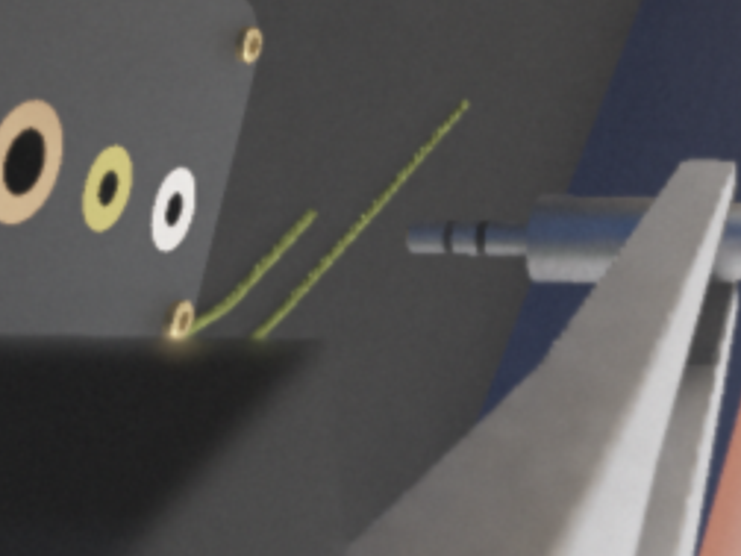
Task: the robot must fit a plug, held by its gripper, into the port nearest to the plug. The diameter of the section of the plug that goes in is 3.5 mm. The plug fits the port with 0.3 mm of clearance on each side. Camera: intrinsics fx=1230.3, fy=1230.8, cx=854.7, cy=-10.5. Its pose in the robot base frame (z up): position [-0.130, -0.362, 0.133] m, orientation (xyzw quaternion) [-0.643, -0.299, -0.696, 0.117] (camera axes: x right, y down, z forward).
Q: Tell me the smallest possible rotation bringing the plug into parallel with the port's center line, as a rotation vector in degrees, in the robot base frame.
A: [3, 6, -1]

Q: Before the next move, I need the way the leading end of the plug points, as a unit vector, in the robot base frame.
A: [0.15, -0.20, -0.97]

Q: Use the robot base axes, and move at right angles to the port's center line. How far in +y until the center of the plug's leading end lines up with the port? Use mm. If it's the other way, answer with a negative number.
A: 3.2

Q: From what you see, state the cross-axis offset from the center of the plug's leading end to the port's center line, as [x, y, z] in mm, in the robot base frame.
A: [2.9, 3.2, -0.4]

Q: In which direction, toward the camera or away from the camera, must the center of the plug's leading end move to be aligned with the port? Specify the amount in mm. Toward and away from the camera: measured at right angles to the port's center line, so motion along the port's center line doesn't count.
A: Away, 3.8 mm

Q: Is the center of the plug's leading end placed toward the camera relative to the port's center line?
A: Yes

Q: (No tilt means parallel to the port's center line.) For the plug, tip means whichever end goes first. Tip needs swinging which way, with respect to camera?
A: Toward the camera.

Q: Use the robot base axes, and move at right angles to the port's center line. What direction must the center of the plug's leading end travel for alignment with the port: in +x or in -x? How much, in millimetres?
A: +x, 2.9 mm

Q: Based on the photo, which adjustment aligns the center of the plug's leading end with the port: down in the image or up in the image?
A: Up

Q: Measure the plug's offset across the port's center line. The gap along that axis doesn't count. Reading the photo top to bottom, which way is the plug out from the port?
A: Toward the bottom

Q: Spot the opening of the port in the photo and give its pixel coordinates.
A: [107, 188]

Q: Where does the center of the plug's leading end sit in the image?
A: [409, 236]

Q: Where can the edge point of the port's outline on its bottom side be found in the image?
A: [103, 206]

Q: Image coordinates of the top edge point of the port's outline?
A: [112, 169]

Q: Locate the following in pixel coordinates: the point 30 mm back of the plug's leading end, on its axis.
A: [686, 240]

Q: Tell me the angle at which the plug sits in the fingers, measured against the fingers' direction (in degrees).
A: 90°

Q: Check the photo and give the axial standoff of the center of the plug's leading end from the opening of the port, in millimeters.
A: 34.3 mm

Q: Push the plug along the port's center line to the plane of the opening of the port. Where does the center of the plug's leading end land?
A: [85, 204]

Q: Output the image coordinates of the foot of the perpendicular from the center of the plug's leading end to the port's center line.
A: [422, 219]

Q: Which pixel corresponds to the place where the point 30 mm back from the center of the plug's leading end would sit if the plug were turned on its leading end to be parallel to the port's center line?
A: [686, 263]

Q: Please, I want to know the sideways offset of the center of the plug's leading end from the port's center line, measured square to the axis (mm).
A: 4.3 mm
